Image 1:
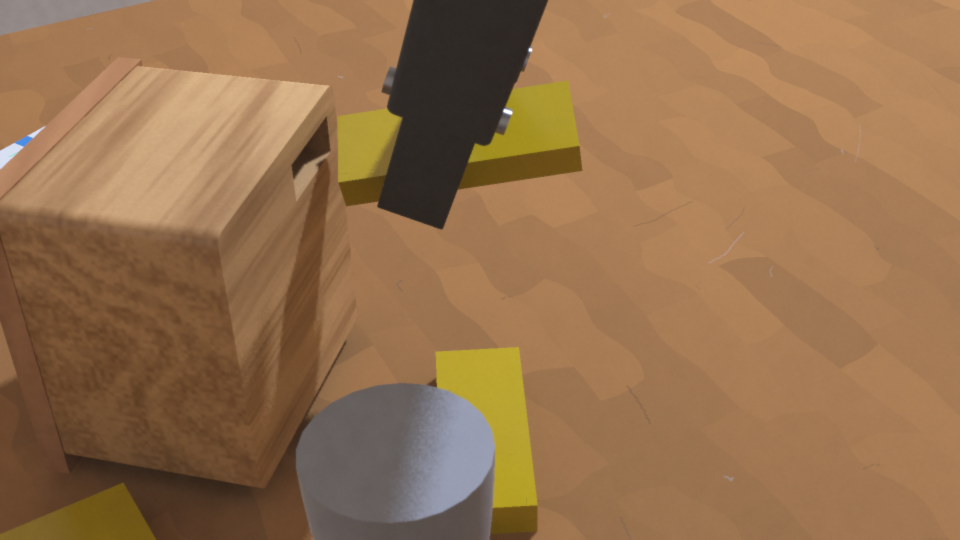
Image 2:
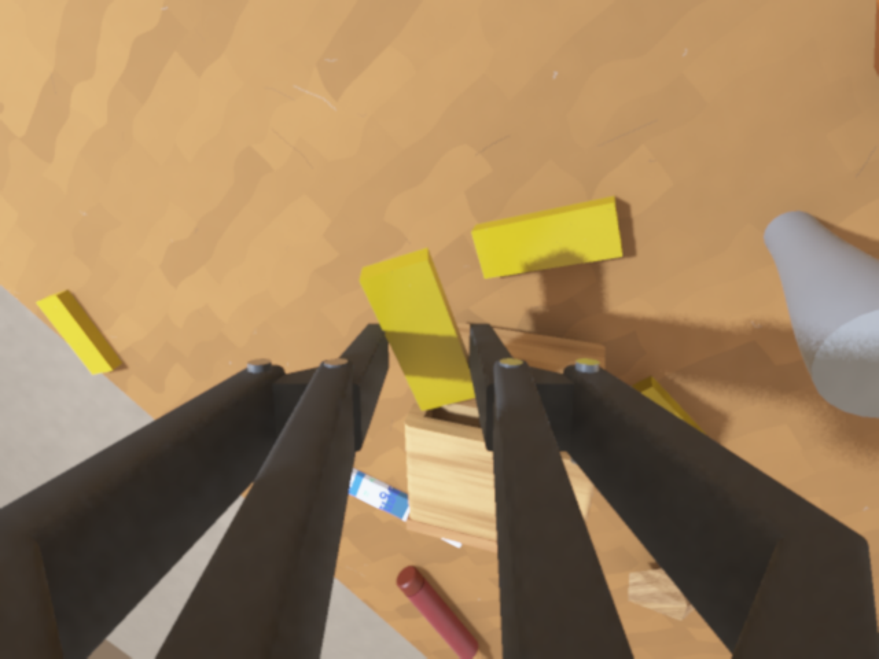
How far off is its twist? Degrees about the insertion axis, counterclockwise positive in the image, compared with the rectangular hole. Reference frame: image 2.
+16
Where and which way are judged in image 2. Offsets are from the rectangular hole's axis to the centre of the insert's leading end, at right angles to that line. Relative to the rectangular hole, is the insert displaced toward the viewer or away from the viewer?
Away from the viewer
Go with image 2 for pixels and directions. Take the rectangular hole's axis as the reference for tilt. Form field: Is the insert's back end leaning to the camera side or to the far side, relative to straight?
The back end leans 3° to the camera side.
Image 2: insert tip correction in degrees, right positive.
-18
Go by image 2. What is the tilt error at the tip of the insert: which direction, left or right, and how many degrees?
Right, 18°
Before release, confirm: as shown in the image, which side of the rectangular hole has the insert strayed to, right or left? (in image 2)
Left
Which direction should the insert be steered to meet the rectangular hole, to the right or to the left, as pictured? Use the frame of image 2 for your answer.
It should be steered to the right.
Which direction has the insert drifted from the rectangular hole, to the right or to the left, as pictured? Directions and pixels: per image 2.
It has drifted to the left.
